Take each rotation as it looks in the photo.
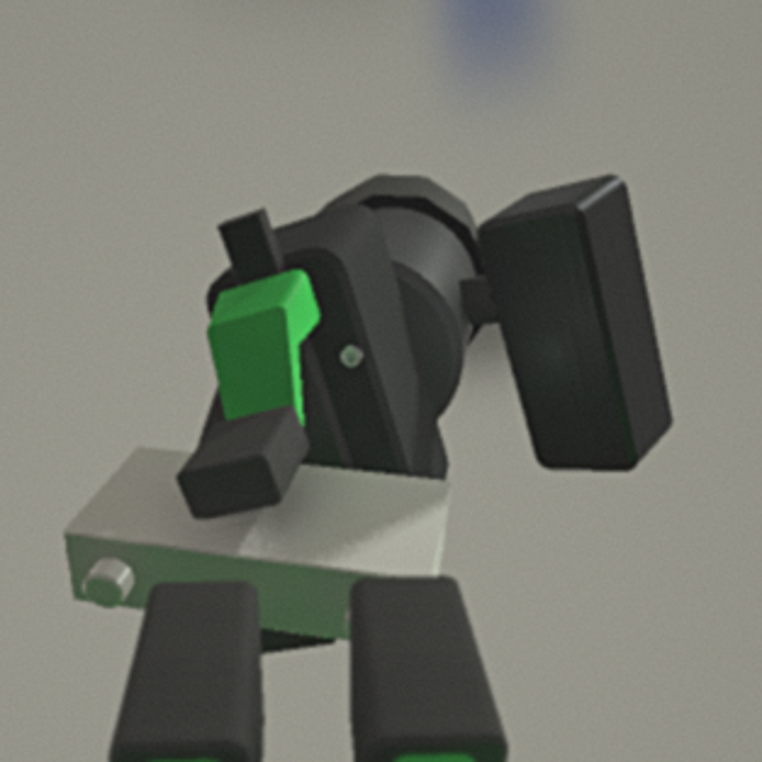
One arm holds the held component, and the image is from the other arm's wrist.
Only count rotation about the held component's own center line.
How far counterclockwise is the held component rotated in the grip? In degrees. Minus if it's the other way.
-20
